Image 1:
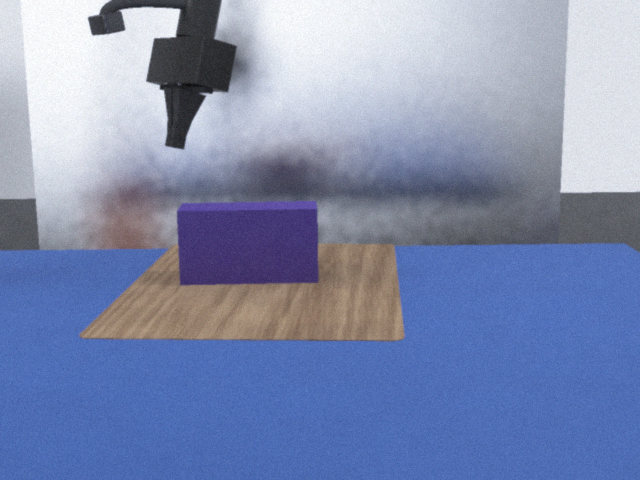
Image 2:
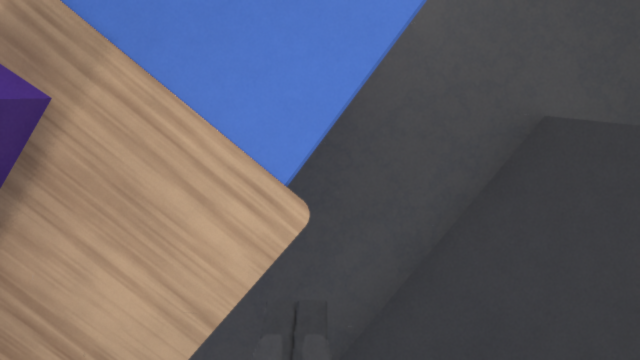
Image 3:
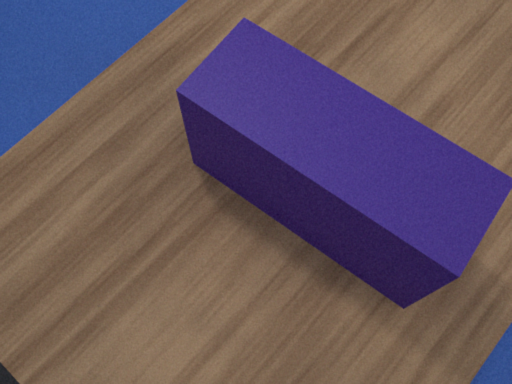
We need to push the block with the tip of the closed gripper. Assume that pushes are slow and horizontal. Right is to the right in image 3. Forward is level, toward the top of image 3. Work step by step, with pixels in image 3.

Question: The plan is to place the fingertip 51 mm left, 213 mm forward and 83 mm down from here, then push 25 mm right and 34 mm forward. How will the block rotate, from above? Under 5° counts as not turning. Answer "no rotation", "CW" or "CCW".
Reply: Center of mass: (327, 170)
Path: (167, 167) to (218, 110)
Looking along the push, its line passes 67 mm left of the center of mass.
Pushing on the left turns it clockwise.
Answer: CW
